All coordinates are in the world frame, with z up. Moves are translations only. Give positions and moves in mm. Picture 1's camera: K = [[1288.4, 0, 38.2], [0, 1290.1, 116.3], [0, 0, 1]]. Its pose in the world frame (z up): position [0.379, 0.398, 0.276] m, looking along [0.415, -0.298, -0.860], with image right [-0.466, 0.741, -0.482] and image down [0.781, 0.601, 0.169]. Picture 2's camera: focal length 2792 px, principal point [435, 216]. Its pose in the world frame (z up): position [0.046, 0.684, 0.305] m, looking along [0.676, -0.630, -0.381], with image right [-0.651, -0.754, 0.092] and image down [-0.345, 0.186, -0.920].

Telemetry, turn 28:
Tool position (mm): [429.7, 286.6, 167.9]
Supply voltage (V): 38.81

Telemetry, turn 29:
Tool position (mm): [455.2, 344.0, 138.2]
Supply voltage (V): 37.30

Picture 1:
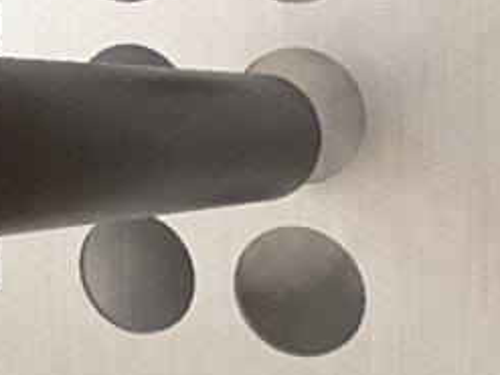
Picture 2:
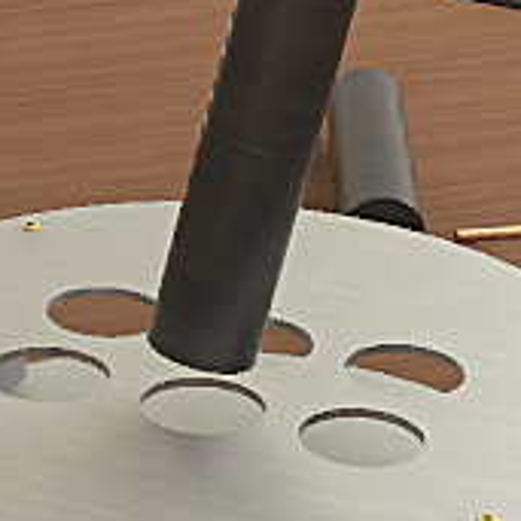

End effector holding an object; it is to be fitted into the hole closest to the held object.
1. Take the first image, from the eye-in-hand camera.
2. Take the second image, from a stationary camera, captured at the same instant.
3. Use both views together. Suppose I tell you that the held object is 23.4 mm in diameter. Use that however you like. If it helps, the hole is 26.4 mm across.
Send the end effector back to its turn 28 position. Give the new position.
[429.7, 286.6, 167.9]
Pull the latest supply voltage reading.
37.30 V
